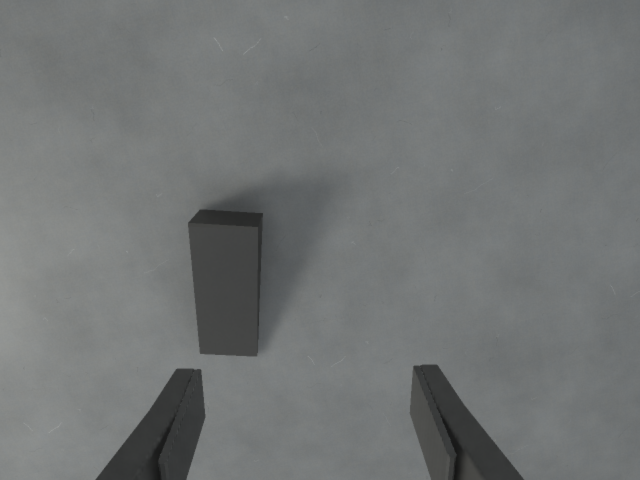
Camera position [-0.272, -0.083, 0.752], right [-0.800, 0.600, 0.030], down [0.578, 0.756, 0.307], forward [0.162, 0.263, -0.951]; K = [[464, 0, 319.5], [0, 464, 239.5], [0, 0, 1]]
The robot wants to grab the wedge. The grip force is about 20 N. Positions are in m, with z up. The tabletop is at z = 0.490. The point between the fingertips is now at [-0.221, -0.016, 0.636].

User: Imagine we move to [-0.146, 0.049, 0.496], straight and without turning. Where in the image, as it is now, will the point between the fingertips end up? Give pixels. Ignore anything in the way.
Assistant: [275, 386]

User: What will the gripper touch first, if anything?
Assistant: Nothing

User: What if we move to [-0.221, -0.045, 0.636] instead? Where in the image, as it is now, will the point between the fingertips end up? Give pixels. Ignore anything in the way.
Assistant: [245, 321]

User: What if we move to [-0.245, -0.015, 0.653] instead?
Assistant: [385, 384]
